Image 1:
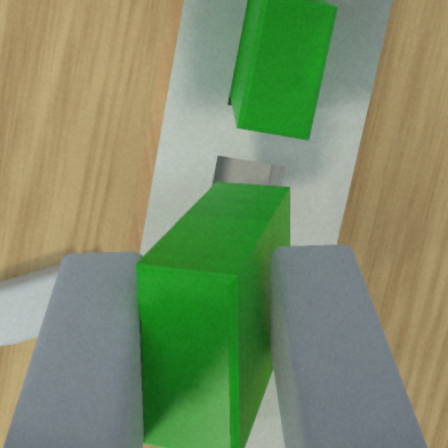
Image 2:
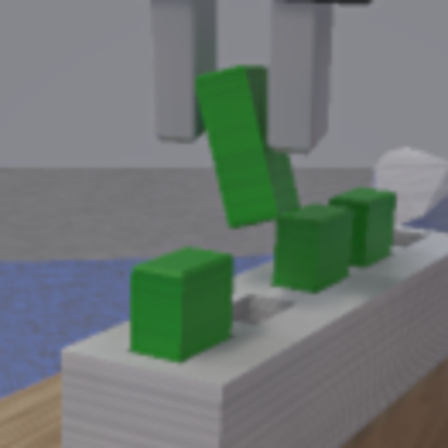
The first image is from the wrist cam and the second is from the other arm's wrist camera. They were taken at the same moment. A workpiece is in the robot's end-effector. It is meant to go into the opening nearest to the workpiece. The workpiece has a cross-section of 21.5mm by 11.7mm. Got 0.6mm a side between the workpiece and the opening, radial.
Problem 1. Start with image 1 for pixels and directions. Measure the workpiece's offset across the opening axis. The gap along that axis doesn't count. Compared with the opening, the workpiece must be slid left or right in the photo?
Left
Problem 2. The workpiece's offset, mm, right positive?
2 mm
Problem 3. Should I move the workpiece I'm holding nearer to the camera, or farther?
I should move it farther.
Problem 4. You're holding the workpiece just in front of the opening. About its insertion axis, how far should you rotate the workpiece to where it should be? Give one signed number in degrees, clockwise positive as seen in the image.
+12°
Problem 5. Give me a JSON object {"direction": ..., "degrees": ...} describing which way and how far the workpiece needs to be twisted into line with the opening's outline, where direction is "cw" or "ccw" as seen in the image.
{"direction": "cw", "degrees": 12}
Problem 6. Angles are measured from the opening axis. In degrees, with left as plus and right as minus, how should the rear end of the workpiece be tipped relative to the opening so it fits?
-17°
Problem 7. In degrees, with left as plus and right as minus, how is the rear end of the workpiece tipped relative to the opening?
+17°
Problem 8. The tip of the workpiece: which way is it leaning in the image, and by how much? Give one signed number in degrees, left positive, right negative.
-17°
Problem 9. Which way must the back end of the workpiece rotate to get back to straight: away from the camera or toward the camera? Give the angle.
Away from the camera, 6°
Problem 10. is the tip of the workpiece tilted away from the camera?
yes
